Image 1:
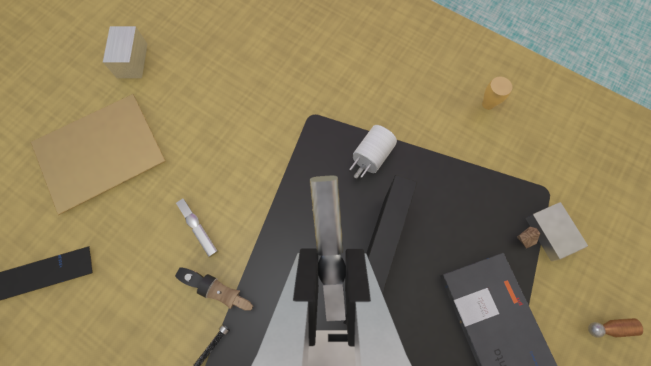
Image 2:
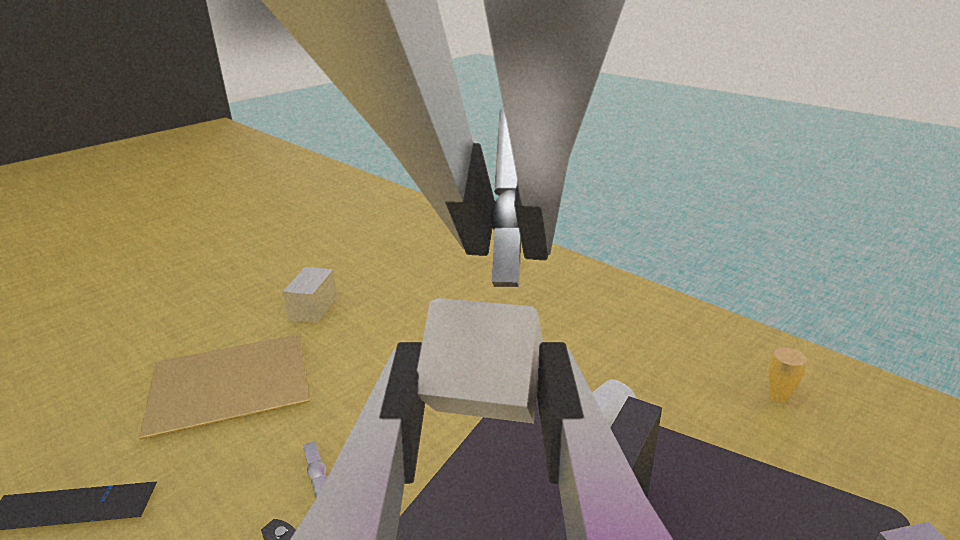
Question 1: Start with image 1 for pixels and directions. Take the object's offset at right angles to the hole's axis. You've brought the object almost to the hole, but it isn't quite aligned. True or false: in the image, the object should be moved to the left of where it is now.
False
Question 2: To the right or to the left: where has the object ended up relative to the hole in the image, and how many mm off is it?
To the left, 0.9 mm
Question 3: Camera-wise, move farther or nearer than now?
Farther
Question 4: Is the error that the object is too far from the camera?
No
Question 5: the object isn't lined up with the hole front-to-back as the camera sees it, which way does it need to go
back, away from the camera
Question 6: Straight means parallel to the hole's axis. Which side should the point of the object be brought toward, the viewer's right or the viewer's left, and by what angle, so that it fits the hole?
The viewer's left, 5°
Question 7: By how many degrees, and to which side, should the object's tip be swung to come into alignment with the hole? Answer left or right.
5 degrees, left
